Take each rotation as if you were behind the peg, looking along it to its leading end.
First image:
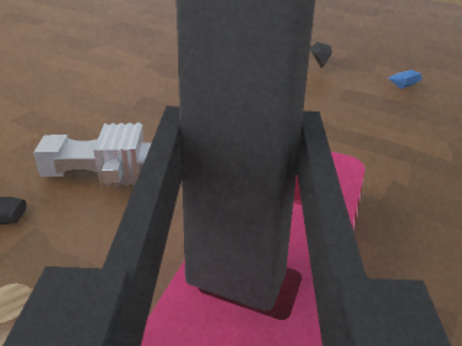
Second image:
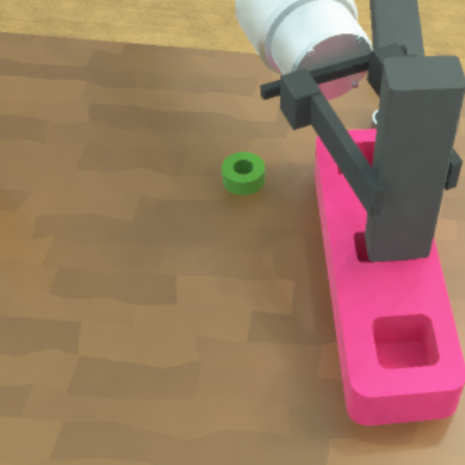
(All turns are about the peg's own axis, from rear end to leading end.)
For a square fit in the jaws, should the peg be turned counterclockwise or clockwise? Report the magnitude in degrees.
Counterclockwise, 19.6°

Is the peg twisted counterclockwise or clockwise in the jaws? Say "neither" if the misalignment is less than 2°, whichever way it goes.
Clockwise

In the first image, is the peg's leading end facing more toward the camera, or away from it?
Away
